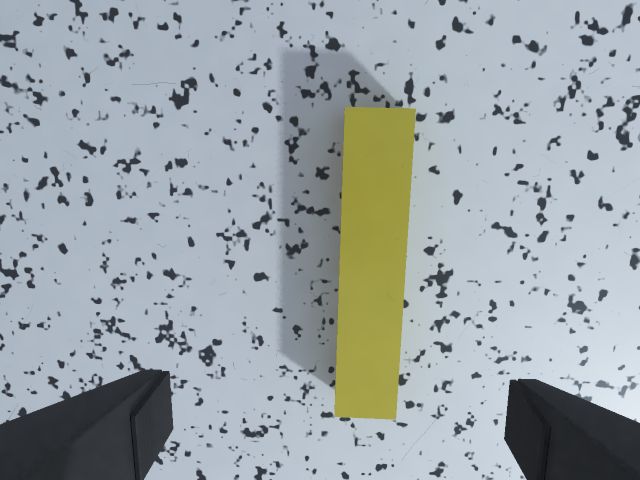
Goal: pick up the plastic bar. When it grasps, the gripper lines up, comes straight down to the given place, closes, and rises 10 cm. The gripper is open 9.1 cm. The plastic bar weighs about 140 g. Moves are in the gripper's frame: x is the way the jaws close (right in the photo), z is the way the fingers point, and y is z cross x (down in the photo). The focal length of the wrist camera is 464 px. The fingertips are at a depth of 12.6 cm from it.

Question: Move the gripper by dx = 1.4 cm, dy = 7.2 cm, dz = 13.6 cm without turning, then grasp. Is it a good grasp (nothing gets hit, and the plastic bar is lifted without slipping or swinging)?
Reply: Yes

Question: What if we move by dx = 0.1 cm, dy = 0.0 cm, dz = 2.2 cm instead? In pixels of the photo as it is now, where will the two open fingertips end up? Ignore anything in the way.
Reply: (199, 363) and (485, 370)

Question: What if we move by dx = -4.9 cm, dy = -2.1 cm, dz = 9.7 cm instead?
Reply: (139, 247) and (330, 250)
